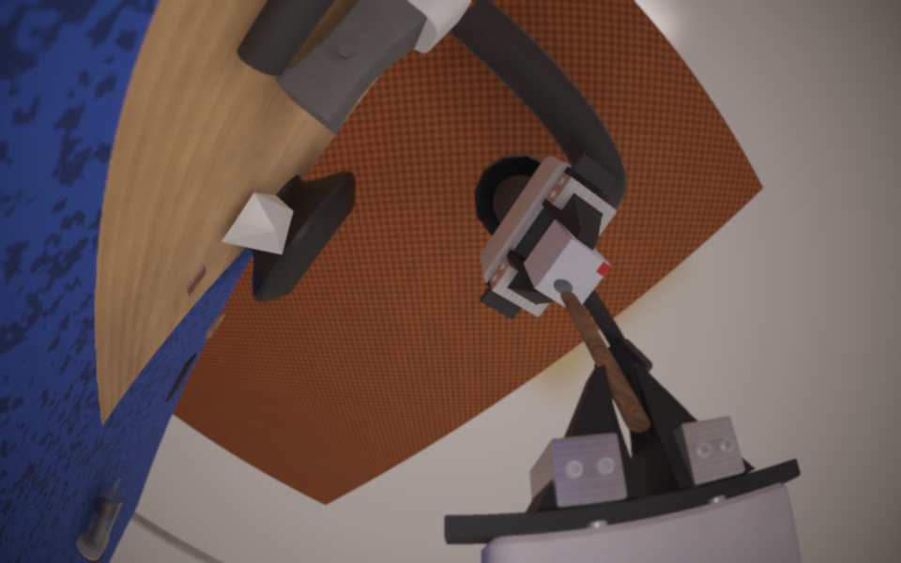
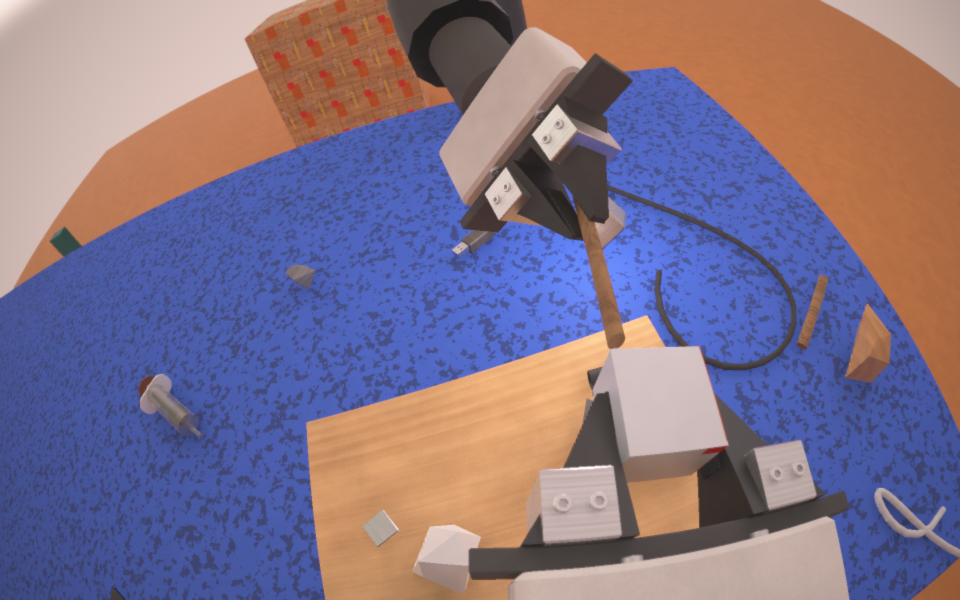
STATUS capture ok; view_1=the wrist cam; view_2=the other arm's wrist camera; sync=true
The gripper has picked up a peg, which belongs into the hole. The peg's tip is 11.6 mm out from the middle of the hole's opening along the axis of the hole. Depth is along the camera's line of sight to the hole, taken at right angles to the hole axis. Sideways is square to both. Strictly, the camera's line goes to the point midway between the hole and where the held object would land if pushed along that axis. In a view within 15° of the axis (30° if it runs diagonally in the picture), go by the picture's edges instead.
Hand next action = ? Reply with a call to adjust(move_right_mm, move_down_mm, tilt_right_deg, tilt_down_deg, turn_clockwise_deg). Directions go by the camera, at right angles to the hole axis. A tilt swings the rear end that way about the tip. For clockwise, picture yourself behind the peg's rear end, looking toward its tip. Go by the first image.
adjust(0.3, 0.1, 0, 0, 0)

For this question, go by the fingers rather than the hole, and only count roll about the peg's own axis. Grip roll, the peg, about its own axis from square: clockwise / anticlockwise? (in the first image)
clockwise
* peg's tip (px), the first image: [569, 298]
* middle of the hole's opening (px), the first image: [563, 287]
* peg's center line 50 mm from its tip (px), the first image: [607, 365]
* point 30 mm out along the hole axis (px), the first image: [581, 319]
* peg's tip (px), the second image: [616, 341]
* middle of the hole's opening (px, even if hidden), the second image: [623, 372]
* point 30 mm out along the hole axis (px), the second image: [606, 297]
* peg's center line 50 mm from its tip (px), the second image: [590, 236]
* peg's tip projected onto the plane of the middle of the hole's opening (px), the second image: [622, 372]
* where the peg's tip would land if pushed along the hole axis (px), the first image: [562, 286]
